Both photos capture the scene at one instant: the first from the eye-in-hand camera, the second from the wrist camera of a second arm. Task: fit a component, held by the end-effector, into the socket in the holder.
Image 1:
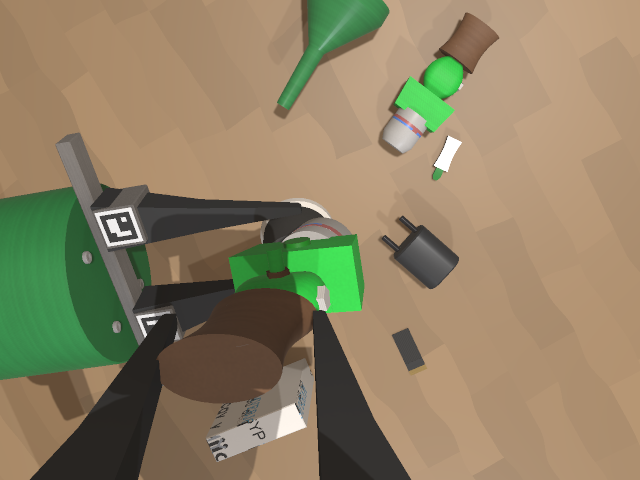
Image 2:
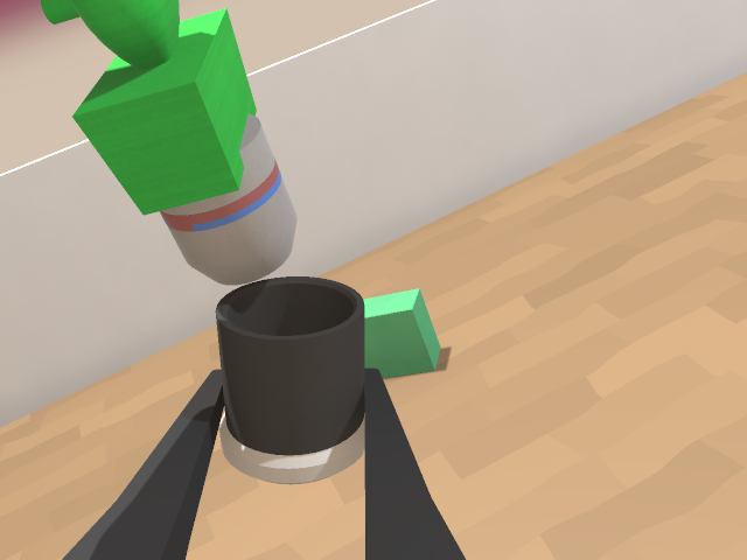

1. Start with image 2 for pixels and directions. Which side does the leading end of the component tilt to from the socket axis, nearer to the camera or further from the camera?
Further

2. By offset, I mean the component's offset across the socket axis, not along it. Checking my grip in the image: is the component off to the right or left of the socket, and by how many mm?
Left, 7 mm

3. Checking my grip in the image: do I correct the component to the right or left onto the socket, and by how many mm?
Right, 7 mm

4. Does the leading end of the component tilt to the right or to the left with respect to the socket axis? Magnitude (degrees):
Right, 17°

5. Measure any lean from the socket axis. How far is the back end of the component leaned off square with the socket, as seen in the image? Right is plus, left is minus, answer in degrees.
-17°

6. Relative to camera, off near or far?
Far

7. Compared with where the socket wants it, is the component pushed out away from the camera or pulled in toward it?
Pushed out
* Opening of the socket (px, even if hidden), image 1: [298, 267]
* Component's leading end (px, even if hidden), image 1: [327, 246]
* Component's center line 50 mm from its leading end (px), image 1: [288, 289]
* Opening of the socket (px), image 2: [290, 305]
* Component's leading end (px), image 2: [251, 257]
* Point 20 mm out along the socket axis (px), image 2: [286, 207]
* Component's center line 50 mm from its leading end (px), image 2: [143, 23]
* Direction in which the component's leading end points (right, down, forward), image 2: [0.25, 0.77, 0.59]
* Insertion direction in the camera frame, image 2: [-0.01, 0.92, 0.39]
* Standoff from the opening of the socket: 5 mm
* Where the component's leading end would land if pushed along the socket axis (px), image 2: [252, 279]
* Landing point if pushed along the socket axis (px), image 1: [327, 239]

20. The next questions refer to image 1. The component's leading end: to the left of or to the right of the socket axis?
Right

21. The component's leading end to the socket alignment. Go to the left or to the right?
Left
